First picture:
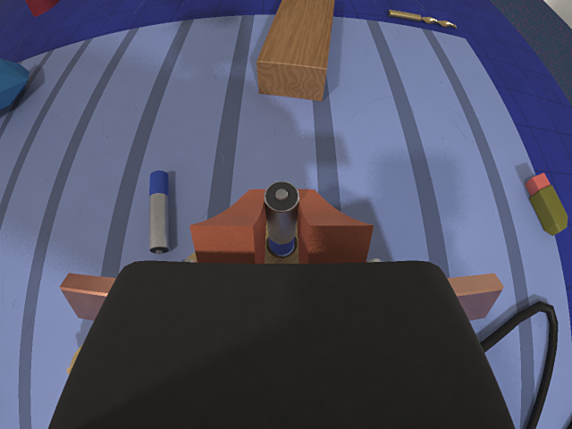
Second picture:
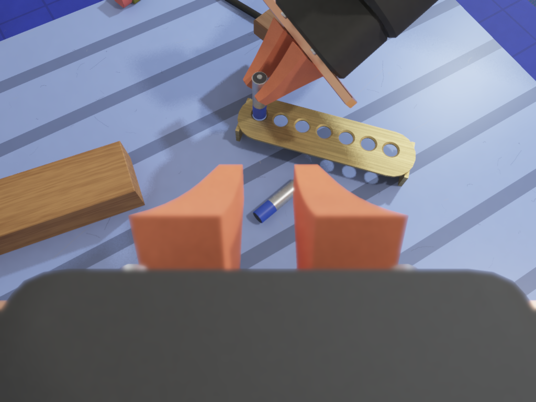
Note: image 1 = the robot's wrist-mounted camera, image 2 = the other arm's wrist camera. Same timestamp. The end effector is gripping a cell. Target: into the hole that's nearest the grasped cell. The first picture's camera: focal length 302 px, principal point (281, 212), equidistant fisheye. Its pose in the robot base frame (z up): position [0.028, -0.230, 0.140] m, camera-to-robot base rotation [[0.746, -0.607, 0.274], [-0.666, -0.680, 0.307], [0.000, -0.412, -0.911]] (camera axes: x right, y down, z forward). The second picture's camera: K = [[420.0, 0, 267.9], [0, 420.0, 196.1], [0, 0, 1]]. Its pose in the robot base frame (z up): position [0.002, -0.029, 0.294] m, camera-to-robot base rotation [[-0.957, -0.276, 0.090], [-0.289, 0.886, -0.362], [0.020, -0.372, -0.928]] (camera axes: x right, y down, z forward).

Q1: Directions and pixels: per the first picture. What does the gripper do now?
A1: It's lined up and straight, so guide it straight in.

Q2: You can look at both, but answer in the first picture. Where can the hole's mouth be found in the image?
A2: (281, 243)

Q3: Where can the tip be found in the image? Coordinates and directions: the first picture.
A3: (281, 243)

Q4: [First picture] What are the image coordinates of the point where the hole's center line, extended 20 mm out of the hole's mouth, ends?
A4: (281, 226)

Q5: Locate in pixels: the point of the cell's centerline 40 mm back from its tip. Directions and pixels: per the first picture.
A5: (281, 201)

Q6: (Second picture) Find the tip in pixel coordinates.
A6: (259, 113)

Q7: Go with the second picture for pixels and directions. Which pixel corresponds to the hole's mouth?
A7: (259, 114)

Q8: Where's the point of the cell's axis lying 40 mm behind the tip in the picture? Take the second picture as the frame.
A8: (259, 81)

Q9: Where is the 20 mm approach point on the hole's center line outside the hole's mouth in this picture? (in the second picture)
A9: (259, 98)

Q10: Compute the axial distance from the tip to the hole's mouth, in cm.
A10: 0.0 cm

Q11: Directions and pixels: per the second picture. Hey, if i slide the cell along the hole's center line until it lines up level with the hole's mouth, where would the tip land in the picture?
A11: (259, 114)

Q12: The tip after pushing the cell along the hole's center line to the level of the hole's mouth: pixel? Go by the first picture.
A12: (281, 243)
